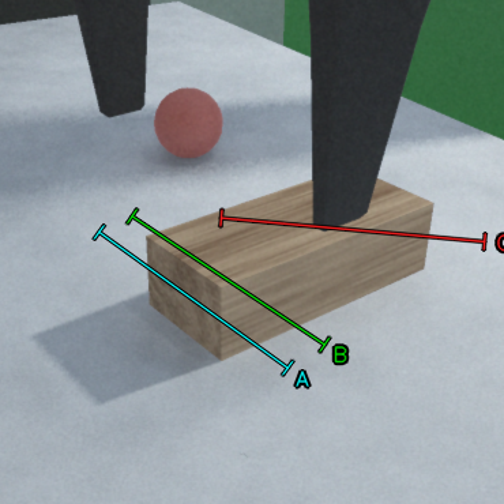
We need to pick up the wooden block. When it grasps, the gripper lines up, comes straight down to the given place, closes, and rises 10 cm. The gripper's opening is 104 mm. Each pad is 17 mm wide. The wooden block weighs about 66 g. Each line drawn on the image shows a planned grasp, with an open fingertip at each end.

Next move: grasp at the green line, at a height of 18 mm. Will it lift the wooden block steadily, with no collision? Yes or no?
Yes
